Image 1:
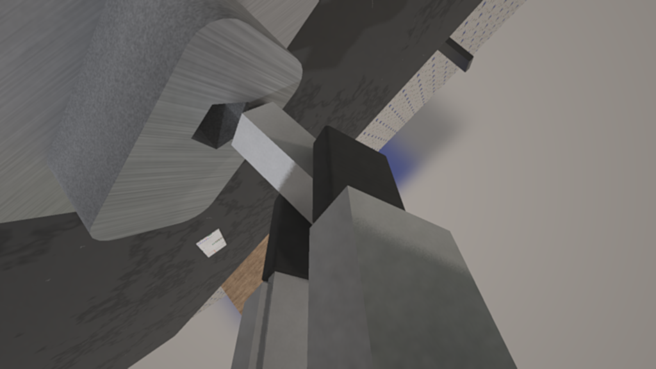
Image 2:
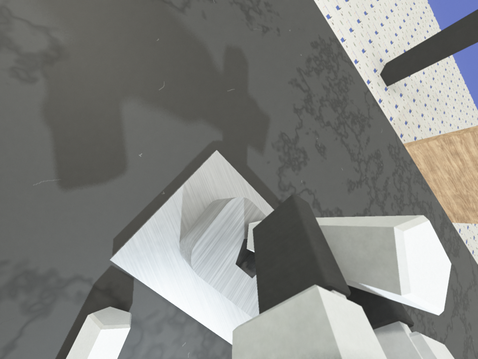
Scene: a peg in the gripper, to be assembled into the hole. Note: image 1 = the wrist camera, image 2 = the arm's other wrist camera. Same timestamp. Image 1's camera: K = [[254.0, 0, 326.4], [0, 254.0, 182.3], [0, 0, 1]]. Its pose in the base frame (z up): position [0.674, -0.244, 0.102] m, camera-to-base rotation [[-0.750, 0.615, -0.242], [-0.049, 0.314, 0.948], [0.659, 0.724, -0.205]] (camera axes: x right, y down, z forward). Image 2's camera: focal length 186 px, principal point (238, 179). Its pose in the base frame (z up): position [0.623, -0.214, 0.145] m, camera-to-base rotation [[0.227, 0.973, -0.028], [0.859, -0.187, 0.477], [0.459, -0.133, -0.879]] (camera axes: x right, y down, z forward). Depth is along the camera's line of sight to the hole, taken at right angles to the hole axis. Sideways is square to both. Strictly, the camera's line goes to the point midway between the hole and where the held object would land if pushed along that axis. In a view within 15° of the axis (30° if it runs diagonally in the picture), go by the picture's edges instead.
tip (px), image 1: (254, 125)
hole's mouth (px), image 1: (224, 125)
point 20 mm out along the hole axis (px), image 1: (257, 164)
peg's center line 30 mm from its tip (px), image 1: (306, 173)
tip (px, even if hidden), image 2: (261, 237)
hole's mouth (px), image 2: (253, 256)
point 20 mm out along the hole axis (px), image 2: (273, 265)
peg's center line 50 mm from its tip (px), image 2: (328, 247)
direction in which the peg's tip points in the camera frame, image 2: [-0.40, 0.20, 0.90]
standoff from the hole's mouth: 2 mm
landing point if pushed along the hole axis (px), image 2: (259, 236)
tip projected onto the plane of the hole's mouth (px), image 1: (250, 121)
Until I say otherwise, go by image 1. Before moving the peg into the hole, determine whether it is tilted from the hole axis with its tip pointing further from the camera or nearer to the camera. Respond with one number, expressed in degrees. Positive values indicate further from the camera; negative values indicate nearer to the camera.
+2
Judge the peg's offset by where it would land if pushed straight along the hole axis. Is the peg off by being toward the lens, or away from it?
Away from the lens, 8 mm.
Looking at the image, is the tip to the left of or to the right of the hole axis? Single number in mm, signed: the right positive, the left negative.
+9
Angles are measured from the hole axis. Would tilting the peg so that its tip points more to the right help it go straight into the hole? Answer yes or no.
yes
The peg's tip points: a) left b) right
a
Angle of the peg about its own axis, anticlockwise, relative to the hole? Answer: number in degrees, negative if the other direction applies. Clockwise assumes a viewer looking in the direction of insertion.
+14
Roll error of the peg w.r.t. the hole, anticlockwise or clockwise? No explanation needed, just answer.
anticlockwise
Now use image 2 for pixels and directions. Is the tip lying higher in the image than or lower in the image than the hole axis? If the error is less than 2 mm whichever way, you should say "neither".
higher
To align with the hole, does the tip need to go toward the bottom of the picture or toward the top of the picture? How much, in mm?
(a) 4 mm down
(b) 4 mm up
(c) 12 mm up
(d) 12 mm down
d
